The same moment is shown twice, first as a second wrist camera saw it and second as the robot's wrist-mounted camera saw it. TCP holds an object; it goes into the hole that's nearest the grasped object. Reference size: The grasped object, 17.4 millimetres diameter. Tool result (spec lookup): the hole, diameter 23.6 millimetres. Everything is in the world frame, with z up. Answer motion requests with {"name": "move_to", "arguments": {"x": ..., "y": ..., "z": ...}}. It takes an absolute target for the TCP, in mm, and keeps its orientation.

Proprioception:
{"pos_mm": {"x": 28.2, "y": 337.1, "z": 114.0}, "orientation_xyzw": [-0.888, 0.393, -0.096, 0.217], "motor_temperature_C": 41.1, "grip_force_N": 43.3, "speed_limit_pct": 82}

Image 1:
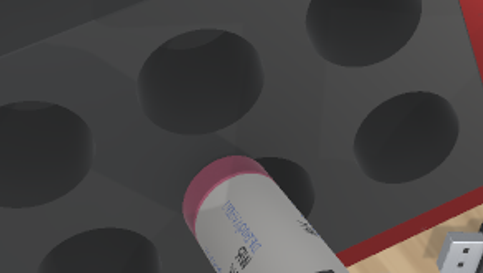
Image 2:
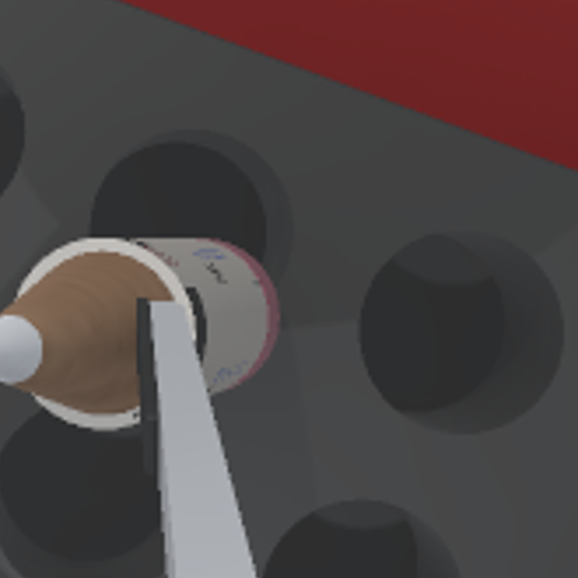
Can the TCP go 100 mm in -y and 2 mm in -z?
{"name": "move_to", "arguments": {"x": 28.2, "y": 237.1, "z": 112.0}}
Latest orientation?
[-0.888, 0.393, -0.096, 0.217]
